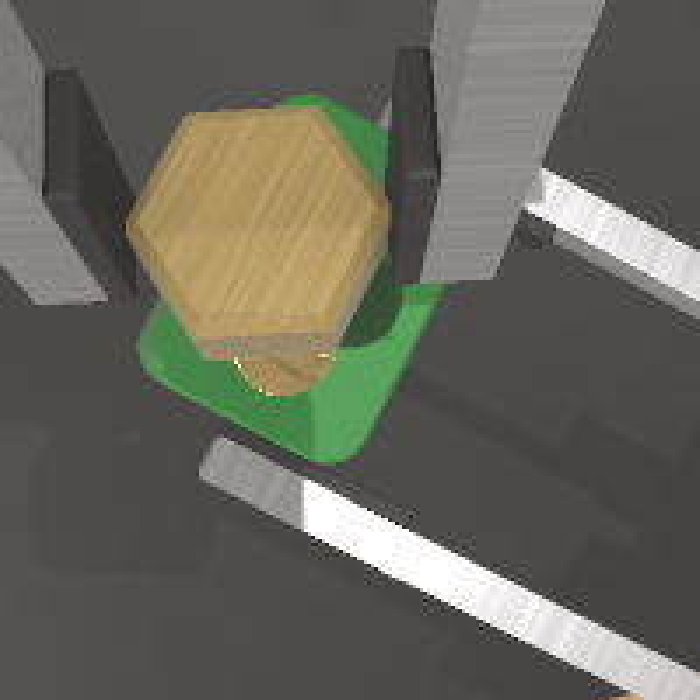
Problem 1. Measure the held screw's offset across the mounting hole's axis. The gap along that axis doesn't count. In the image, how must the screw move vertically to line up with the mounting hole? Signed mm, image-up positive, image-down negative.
+6.3 mm
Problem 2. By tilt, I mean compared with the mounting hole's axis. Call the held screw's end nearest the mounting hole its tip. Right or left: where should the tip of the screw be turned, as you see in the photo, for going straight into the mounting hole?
left
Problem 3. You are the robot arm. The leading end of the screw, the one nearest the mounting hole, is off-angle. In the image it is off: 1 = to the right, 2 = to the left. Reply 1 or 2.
1
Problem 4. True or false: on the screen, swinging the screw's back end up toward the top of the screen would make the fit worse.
True
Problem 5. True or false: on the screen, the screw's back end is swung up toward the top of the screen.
True
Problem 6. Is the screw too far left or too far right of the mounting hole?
left
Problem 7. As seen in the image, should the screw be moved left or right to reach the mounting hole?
Right
